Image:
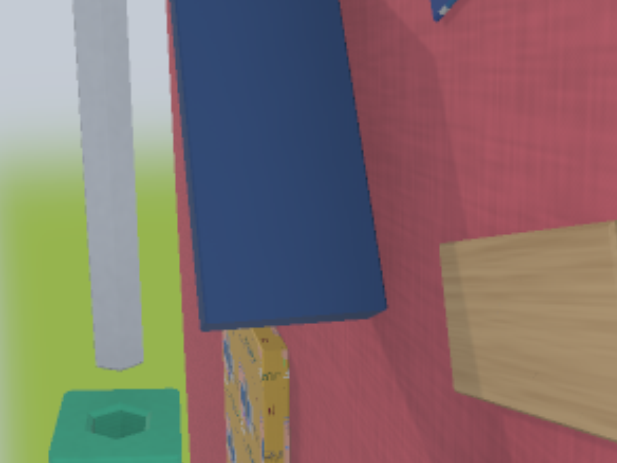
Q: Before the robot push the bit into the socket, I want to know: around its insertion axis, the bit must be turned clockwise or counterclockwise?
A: Clockwise
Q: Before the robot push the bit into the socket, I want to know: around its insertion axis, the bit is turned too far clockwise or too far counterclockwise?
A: Too far counterclockwise
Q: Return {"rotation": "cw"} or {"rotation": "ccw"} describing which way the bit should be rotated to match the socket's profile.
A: {"rotation": "cw"}
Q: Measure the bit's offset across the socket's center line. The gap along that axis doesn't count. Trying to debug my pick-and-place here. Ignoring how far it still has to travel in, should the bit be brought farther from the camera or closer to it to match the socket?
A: Closer
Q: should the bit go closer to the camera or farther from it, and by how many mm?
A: closer to the camera, 3 mm
